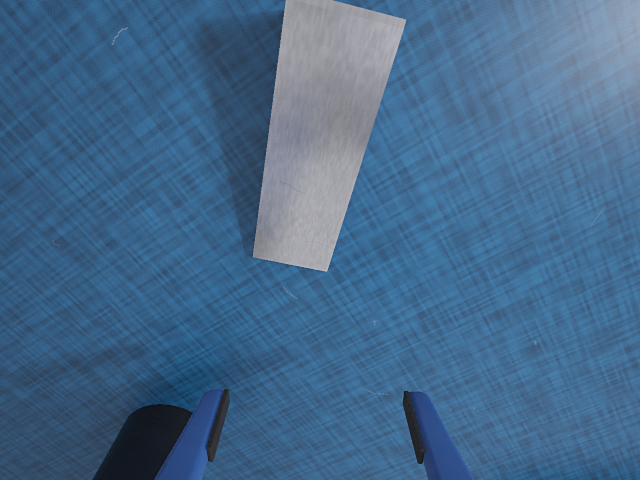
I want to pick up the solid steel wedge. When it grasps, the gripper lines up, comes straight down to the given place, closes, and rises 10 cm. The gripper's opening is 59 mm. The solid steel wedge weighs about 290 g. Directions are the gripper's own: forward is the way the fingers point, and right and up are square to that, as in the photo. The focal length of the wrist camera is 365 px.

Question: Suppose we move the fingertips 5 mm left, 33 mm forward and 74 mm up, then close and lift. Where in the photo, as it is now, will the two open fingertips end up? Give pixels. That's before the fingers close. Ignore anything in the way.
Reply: (216, 156) and (390, 159)

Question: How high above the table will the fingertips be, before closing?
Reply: 6 mm

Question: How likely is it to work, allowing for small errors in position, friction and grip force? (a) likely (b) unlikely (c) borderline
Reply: a
